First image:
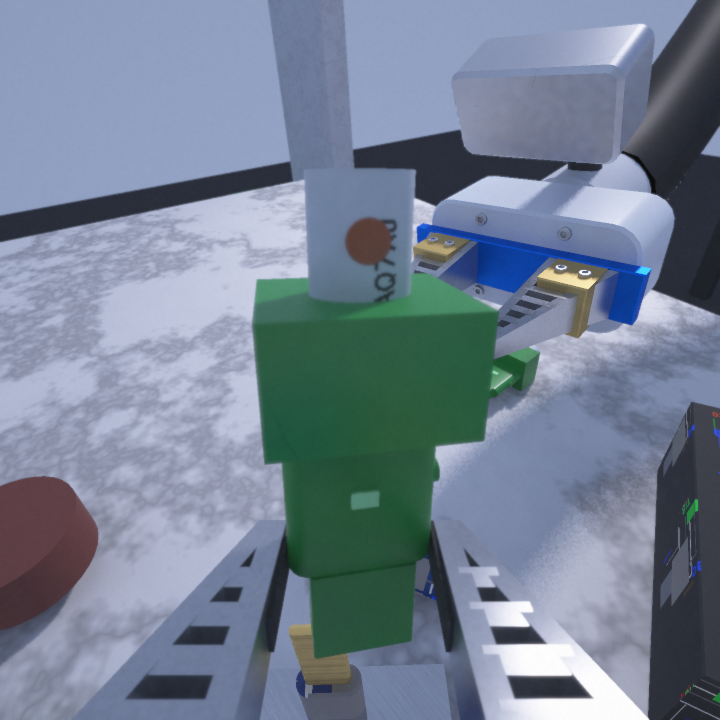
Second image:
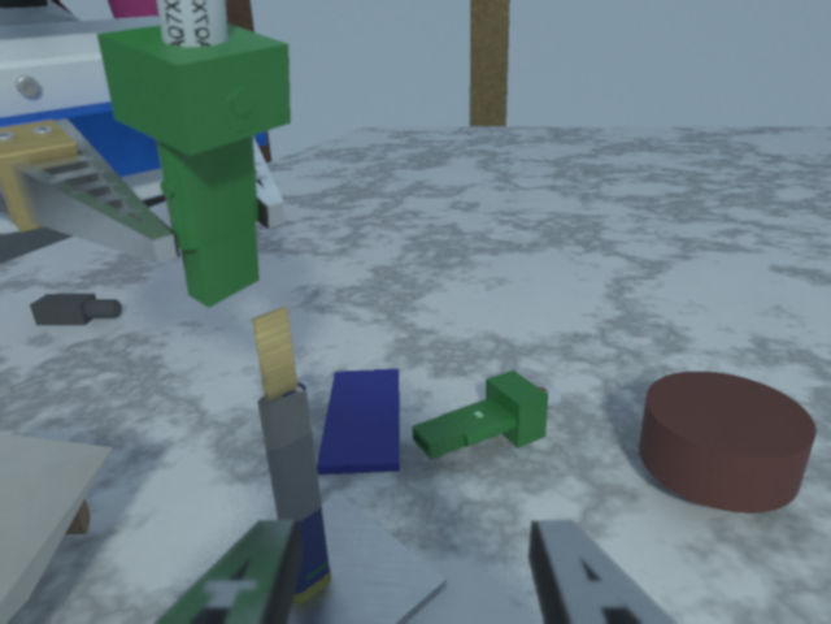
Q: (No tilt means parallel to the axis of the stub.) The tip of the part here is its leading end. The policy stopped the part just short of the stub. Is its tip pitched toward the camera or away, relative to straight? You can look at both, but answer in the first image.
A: Its tip is pitched toward the camera.
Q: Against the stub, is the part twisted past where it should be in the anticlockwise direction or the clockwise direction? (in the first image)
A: anticlockwise
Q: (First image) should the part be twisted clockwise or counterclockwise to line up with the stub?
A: clockwise
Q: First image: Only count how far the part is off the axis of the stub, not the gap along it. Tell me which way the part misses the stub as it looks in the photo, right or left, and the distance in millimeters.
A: Right, 8 millimeters
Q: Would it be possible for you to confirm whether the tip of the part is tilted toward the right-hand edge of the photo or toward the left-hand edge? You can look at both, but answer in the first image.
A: It is tilted toward the left-hand edge.
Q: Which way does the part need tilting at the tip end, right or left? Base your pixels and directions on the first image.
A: Right
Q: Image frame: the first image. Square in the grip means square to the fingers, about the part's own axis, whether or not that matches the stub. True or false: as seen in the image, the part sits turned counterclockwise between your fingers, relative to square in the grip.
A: True
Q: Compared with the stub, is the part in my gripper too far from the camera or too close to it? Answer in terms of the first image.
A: It's too close to the camera.
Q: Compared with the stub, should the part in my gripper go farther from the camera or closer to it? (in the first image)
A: It should go farther from the camera.
